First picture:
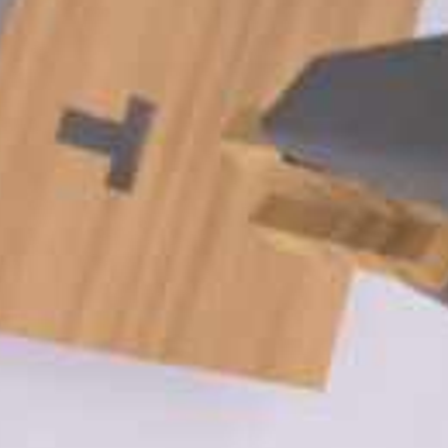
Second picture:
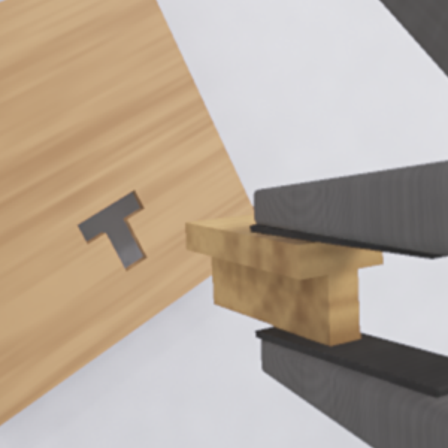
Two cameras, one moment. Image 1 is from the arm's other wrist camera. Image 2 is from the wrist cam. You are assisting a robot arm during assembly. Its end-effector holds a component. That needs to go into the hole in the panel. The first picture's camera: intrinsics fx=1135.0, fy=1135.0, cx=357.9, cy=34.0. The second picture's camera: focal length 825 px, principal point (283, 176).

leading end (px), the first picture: (266, 161)
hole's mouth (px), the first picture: (103, 135)
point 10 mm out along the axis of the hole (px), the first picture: (127, 139)
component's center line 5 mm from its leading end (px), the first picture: (285, 164)
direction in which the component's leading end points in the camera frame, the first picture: [-0.60, 0.01, 0.80]
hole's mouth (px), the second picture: (121, 236)
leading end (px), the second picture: (225, 259)
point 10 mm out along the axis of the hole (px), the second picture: (138, 240)
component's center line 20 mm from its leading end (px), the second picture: (281, 274)
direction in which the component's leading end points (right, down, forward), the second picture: [-0.56, -0.05, 0.83]
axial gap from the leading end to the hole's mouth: 53.1 mm
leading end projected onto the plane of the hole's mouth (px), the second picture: (119, 231)
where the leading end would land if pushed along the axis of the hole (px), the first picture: (109, 137)

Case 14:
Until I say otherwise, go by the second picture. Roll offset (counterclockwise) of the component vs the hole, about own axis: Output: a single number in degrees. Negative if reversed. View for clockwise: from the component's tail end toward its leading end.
-25

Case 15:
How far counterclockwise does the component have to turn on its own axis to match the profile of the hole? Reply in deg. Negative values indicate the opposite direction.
25

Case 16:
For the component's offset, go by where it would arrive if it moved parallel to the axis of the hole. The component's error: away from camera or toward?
Toward the camera.

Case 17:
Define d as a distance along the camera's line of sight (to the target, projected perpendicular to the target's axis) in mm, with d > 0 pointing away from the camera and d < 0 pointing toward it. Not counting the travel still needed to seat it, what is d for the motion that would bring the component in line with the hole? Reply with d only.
1.0

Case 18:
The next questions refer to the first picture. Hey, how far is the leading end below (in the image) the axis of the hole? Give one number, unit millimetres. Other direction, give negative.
0.1
